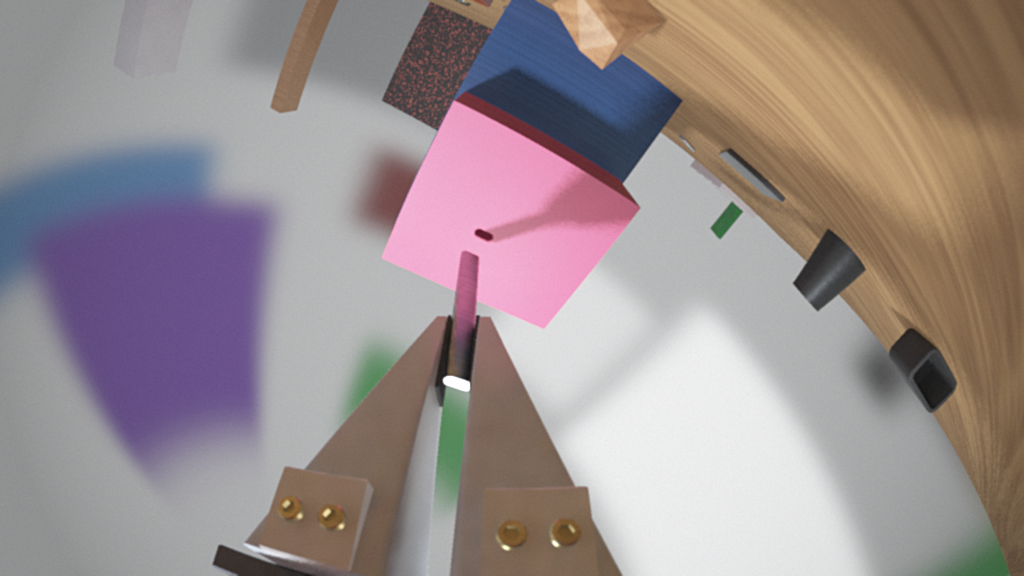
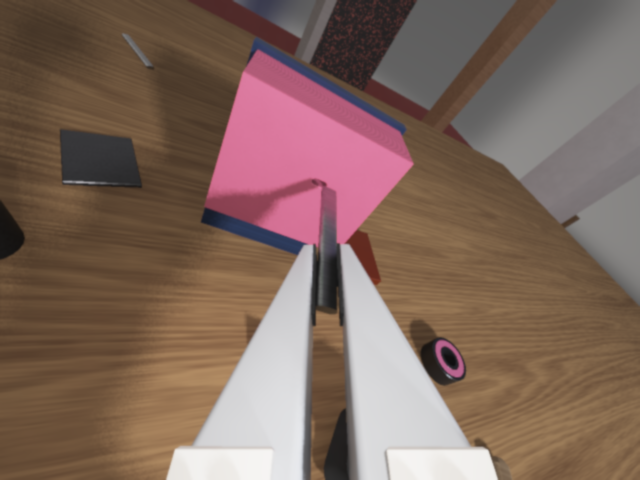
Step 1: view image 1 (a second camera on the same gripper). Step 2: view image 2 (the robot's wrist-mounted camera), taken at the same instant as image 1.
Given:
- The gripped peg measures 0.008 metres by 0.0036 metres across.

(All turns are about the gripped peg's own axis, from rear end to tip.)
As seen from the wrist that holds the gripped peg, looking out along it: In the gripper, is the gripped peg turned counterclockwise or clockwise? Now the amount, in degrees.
29° clockwise
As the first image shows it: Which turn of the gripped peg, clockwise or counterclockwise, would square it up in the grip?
Counterclockwise
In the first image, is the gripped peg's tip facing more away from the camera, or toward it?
Away
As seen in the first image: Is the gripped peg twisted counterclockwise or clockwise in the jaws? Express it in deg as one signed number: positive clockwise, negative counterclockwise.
29
